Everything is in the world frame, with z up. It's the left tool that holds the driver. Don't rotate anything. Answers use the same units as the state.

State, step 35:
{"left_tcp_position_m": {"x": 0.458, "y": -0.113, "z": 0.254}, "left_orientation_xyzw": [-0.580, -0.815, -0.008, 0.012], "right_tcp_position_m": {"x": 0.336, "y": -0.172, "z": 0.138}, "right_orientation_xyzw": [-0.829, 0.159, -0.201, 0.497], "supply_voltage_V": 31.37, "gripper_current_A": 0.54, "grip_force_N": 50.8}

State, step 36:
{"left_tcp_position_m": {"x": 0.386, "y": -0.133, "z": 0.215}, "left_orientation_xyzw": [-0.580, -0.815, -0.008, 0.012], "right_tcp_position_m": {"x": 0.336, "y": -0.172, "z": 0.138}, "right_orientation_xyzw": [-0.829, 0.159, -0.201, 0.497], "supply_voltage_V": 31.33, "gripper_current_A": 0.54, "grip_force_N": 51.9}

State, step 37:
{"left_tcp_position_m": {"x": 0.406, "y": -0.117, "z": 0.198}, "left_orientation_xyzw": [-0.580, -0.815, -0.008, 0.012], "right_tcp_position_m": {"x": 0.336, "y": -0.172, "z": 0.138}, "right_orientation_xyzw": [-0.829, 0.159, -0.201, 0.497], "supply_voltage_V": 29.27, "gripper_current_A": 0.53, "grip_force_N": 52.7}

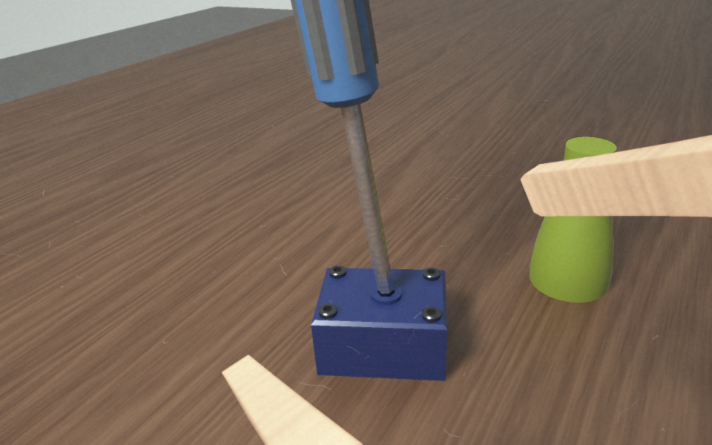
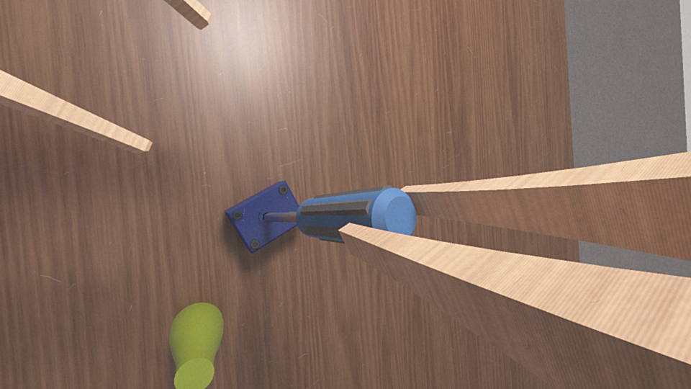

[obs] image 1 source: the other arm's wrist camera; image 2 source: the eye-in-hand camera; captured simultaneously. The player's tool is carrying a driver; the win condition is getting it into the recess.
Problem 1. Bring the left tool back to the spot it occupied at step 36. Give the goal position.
{"x": 0.386, "y": -0.133, "z": 0.215}

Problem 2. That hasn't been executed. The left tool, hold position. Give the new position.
{"x": 0.406, "y": -0.117, "z": 0.198}

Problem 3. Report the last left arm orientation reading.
[-0.580, -0.815, -0.008, 0.012]
